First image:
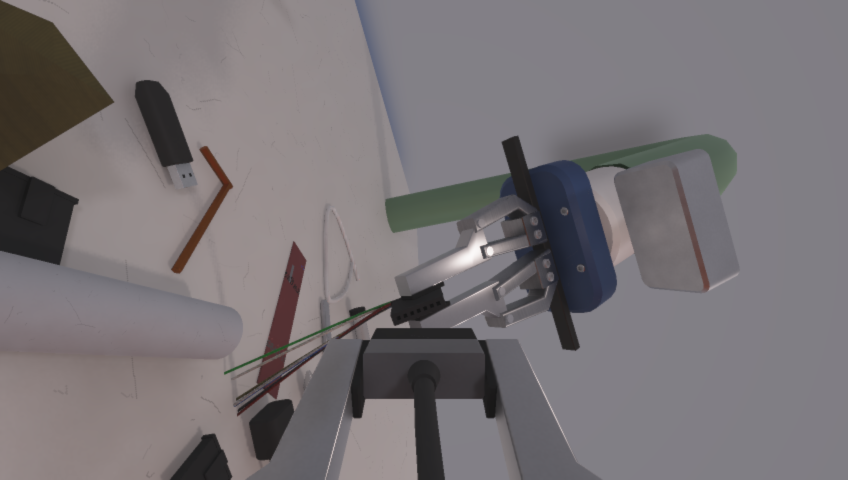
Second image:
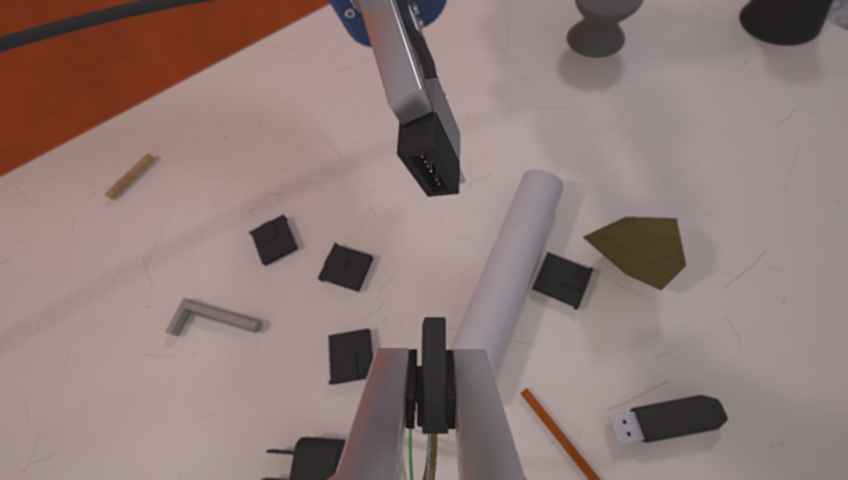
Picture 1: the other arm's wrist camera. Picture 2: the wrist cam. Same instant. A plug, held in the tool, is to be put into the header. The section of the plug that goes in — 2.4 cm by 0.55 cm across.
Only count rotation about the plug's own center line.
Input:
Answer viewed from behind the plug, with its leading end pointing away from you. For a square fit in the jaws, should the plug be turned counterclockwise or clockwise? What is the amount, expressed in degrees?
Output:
counterclockwise, 3 degrees
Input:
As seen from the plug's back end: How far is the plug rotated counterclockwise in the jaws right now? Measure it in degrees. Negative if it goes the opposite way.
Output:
-3
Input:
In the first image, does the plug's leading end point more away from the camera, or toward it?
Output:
toward
